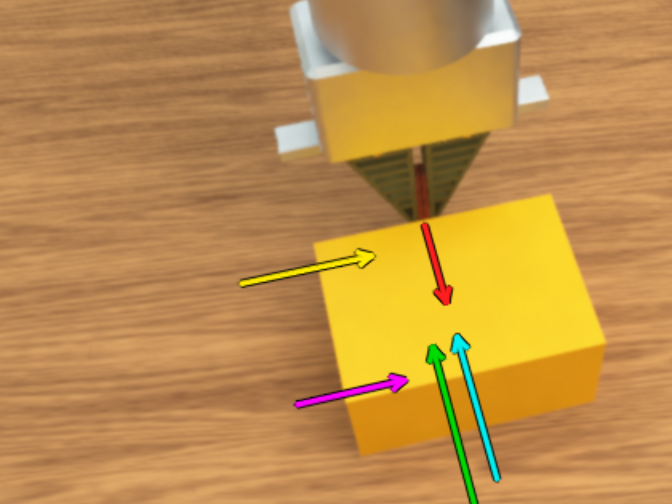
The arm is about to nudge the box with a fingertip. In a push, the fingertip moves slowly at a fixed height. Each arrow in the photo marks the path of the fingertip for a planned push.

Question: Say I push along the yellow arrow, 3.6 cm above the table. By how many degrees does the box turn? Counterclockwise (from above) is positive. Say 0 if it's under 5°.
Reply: -17

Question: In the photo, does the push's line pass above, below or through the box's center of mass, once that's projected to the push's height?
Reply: Above it

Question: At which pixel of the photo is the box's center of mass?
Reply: (456, 323)

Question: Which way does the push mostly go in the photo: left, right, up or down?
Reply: right
